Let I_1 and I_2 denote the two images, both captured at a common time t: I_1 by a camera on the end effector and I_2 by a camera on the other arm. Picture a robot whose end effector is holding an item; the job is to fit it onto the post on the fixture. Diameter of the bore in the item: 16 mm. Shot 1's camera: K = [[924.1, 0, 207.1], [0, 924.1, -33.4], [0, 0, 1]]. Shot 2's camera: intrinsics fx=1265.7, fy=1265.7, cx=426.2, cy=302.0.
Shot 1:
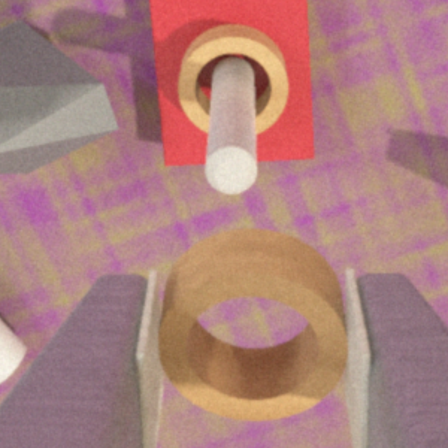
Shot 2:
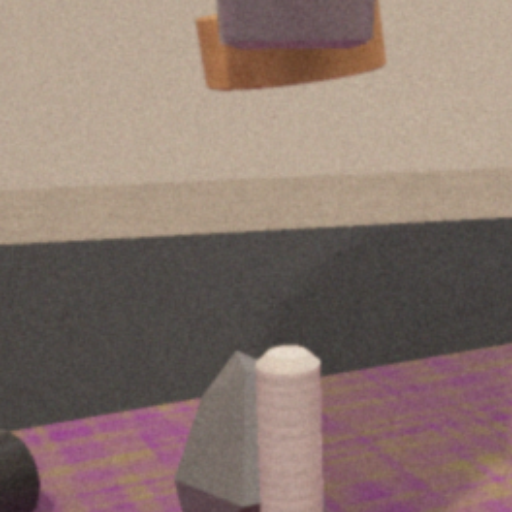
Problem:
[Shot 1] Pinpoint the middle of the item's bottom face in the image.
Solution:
(253, 300)
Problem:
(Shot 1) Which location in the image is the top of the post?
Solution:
(231, 175)
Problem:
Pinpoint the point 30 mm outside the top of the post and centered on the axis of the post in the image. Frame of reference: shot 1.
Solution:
(228, 278)
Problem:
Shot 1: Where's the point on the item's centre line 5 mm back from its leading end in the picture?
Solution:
(252, 328)
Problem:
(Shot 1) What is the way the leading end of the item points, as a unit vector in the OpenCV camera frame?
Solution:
[0.05, -0.37, 0.93]
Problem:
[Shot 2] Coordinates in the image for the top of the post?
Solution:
(287, 352)
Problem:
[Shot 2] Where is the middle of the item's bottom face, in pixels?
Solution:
(297, 75)
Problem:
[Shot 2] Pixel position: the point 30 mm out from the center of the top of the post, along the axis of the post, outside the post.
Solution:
(281, 134)
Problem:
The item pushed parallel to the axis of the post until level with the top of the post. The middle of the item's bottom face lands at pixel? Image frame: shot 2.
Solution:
(304, 359)
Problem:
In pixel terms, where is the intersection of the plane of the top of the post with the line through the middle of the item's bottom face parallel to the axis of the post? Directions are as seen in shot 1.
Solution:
(250, 163)
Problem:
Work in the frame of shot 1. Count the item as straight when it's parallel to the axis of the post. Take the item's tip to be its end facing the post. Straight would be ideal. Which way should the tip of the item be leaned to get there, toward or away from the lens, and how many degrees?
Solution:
Away from the lens, 7°
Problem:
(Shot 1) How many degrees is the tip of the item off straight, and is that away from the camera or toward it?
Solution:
7°, toward the camera
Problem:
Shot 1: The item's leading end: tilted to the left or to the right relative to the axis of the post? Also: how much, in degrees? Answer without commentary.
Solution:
1° right
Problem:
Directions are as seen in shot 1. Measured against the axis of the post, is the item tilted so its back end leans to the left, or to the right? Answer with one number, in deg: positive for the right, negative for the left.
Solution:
-1
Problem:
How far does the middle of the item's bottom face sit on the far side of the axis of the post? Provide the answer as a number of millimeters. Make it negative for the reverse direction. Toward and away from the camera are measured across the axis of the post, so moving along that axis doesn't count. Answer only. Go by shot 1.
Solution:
-2.2
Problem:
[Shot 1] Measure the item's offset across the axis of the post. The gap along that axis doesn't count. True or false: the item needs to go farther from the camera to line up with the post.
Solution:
True
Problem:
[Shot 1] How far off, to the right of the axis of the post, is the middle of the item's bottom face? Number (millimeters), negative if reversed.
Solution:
3.3
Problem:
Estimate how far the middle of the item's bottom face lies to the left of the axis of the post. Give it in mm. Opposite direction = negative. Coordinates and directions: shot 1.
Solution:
-3.3
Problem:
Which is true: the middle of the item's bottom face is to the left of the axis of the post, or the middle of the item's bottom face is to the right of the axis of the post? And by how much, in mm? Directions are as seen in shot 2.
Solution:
2.3 mm right
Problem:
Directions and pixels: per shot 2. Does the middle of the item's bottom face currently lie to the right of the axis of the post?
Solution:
yes
